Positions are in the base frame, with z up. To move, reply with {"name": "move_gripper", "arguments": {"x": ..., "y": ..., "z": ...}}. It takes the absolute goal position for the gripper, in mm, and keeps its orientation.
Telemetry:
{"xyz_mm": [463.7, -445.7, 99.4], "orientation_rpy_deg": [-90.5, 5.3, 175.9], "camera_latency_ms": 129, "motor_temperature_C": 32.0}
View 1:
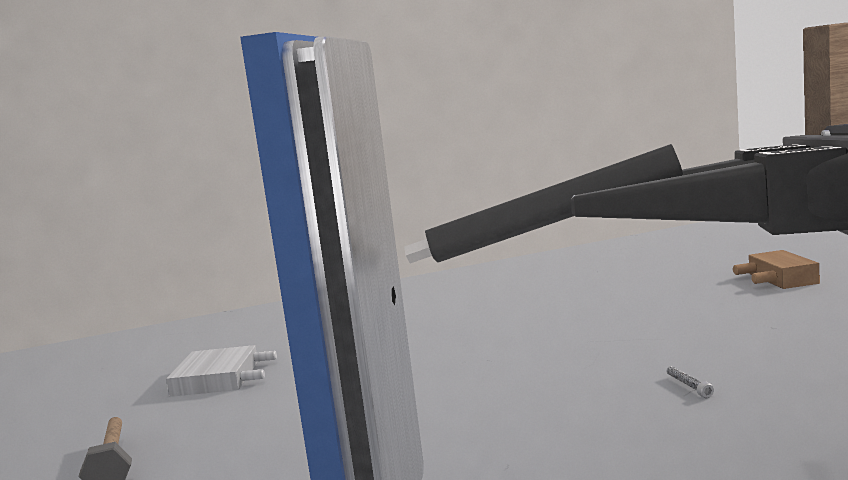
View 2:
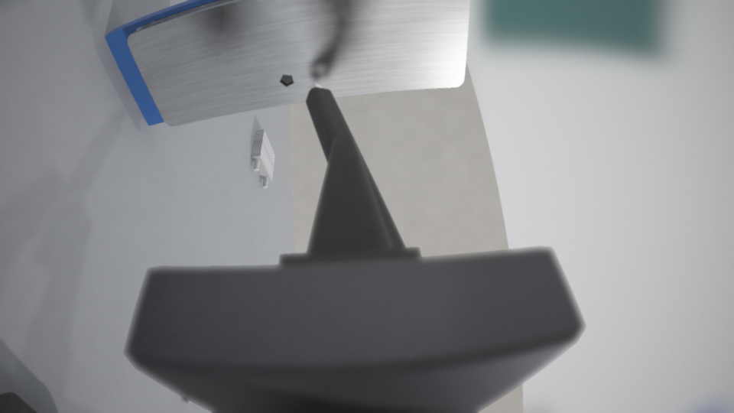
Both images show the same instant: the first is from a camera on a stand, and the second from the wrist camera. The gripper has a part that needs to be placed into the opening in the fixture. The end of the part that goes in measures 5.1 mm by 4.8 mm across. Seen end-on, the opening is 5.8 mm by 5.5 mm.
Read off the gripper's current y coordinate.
-445.7

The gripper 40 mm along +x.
{"name": "move_gripper", "arguments": {"x": 503.7, "y": -445.7, "z": 99.4}}
